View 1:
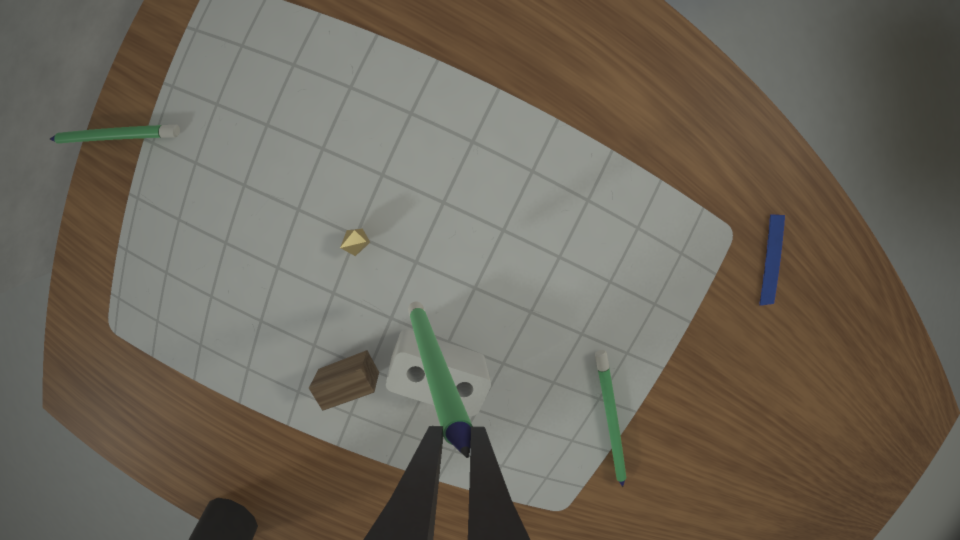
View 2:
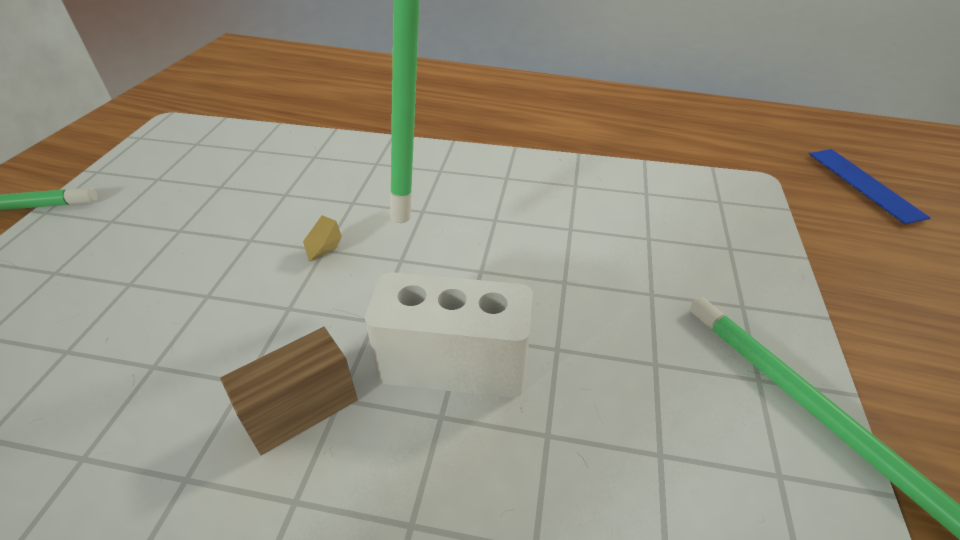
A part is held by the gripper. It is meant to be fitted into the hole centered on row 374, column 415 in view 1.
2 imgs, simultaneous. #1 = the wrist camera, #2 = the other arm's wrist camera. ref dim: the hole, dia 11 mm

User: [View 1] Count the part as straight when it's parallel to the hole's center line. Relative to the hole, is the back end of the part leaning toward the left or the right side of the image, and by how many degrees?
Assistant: Toward the right side, 7 degrees

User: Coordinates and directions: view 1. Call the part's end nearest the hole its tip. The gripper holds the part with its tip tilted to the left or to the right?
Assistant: The tip is tilted to the left.

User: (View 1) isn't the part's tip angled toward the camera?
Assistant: no

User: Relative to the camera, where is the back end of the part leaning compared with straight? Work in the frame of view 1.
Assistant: Toward the camera

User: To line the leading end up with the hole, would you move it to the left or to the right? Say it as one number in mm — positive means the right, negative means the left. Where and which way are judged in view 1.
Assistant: 4

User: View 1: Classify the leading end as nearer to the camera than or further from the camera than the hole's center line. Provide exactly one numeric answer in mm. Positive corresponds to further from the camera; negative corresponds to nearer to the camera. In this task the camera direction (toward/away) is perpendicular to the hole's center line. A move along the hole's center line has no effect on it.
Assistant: -43

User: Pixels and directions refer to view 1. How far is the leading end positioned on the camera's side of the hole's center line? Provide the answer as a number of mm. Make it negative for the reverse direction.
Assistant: 43
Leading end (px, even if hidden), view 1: (415, 308)
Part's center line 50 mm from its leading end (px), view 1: (425, 338)
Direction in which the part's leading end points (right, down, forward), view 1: [-0.23, -0.18, 0.96]
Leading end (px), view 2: (400, 218)
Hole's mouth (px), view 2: (411, 295)
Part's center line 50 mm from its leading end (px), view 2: (403, 108)
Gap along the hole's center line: 4 mm
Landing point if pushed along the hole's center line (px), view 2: (401, 225)
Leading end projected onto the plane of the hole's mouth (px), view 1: (416, 306)

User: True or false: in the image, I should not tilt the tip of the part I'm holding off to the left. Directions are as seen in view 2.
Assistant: True

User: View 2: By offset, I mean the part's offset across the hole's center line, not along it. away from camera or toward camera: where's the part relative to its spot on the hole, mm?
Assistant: away from camera, 43 mm
